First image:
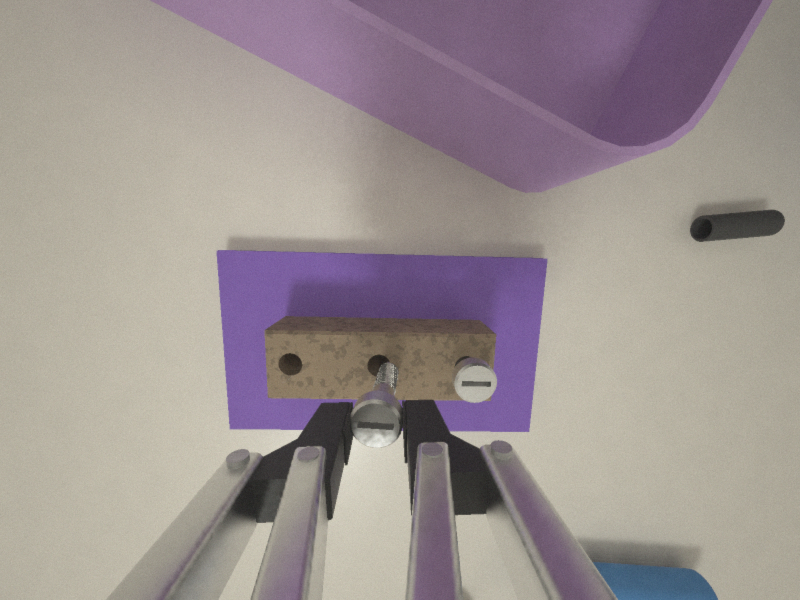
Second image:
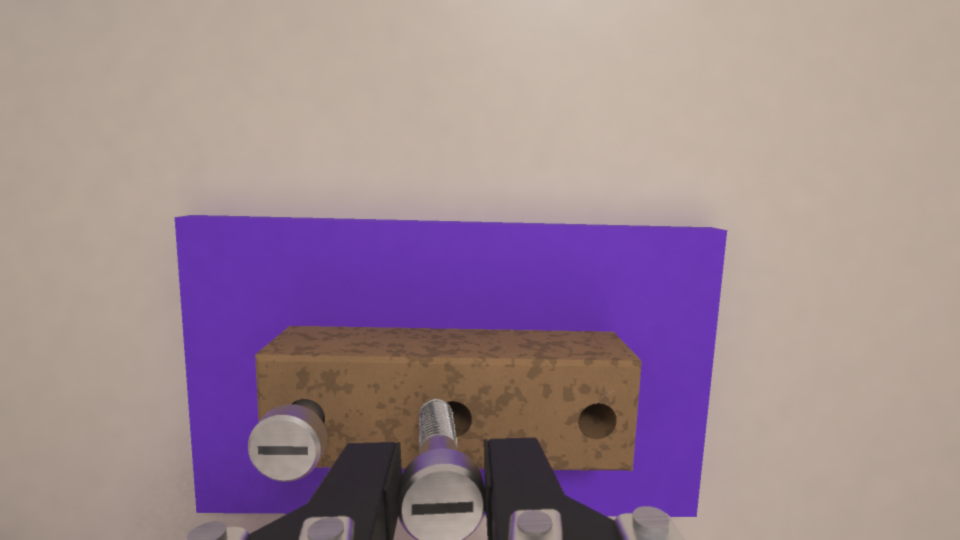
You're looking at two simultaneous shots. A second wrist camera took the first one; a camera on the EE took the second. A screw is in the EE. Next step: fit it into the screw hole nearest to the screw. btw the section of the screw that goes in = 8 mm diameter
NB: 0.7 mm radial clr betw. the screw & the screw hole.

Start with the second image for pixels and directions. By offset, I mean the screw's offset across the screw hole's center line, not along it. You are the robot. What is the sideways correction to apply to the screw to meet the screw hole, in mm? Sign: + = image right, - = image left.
+4.1 mm
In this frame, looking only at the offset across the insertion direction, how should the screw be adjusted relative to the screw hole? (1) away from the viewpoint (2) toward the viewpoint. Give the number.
1
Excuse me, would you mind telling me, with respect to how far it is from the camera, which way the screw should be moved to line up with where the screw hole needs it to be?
Farther from the camera
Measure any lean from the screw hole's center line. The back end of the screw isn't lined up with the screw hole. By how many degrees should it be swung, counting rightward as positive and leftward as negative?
-5°
